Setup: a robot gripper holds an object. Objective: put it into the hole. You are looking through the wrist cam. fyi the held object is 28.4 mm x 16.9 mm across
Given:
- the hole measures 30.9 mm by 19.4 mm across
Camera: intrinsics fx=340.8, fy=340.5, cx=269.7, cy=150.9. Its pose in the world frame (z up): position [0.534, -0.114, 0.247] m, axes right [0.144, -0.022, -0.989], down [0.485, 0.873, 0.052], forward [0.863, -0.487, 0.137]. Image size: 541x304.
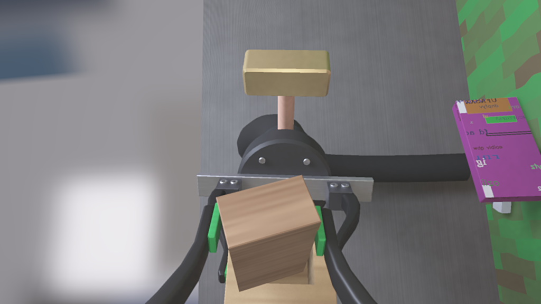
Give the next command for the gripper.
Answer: Swing the object's tail end 5° down in the image, pivoting on its leading end. Roll it 19° clockwise, as seen from its tail end. Shift the object 6.5 mm right and 2.6 mm up in the image. Then slide it straight in.
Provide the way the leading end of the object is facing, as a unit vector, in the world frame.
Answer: [0.98, 0.09, 0.16]
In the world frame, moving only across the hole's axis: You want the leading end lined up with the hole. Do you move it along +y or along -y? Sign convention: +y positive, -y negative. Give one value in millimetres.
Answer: -2.8
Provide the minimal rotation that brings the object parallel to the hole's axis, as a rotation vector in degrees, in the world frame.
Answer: [1, 2, -5]
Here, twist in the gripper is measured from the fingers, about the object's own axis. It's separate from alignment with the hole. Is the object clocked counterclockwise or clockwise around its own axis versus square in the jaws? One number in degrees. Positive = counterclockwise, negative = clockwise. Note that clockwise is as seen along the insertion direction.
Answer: 19
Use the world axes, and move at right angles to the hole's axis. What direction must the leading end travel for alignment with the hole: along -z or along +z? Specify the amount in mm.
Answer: -z, 6.4 mm
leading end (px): [266, 262]
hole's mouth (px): [280, 262]
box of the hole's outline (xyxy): [246, 240, 314, 284]
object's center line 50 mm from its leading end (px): [267, 216]
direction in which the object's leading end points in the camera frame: [-0.02, 0.56, 0.82]
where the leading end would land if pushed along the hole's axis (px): [266, 267]
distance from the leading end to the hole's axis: 7.0 mm
